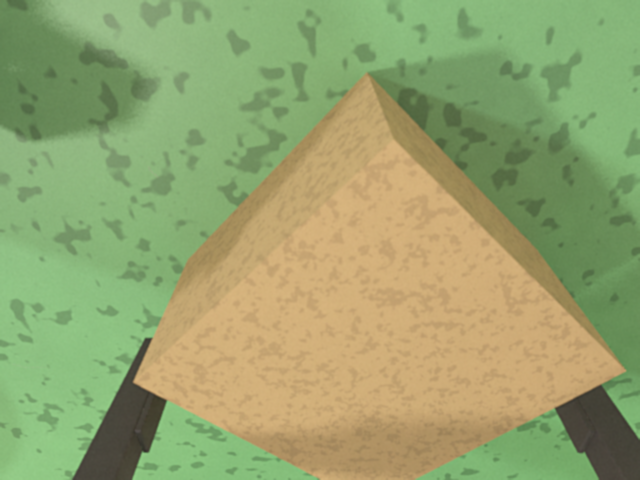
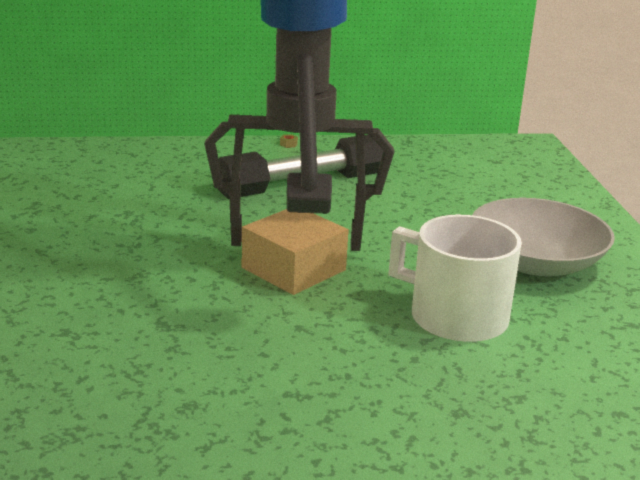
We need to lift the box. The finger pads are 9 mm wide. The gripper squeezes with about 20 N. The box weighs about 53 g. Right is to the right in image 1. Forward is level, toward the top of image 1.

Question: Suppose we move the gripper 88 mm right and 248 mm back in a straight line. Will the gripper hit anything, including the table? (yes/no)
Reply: yes
